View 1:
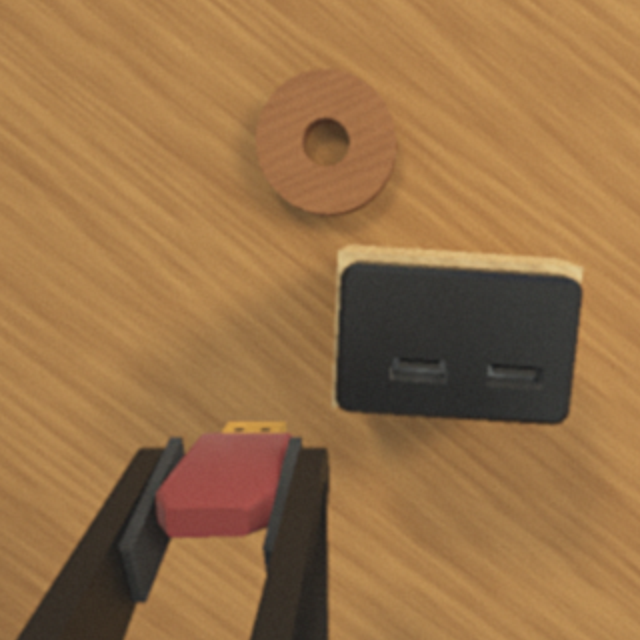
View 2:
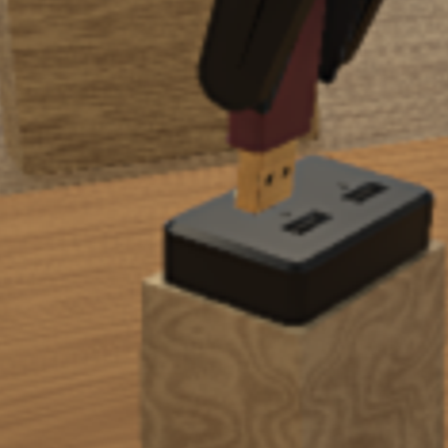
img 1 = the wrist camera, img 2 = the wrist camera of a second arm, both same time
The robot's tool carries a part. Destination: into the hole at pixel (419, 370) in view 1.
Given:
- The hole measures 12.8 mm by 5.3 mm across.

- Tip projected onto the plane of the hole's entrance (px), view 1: [272, 411]
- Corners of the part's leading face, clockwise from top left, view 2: [234, 208], [270, 190], [292, 197], [256, 215]

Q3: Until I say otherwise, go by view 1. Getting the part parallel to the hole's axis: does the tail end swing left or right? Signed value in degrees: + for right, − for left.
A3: -2

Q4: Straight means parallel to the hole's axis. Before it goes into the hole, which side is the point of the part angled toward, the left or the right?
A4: It's angled toward the left.
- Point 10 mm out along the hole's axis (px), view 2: [310, 176]
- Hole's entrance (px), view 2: [307, 222]

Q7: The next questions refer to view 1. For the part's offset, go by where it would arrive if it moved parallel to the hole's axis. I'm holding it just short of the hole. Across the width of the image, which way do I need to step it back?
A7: To the right.

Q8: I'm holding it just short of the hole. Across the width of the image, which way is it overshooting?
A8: To the left.
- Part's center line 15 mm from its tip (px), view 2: [271, 122]

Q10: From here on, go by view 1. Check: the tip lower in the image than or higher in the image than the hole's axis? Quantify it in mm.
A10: Lower, 9.6 mm
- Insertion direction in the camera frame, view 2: [-0.10, 0.91, 0.40]

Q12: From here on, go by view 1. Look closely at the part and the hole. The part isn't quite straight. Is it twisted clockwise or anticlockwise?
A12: anticlockwise

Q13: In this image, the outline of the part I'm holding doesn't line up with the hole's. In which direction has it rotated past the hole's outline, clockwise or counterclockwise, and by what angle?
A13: Counterclockwise, 4°.
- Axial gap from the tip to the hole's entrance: 18.0 mm
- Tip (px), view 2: [263, 202]
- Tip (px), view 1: [257, 431]
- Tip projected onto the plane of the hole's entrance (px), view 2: [258, 293]
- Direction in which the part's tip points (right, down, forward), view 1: [-0.03, -0.25, 0.97]
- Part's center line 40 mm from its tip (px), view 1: [217, 503]
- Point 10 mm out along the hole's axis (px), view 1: [419, 379]

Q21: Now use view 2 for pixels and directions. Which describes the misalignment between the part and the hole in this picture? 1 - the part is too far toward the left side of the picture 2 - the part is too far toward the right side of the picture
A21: 1

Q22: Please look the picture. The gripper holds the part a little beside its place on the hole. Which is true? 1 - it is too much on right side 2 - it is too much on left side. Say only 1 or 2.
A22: 2
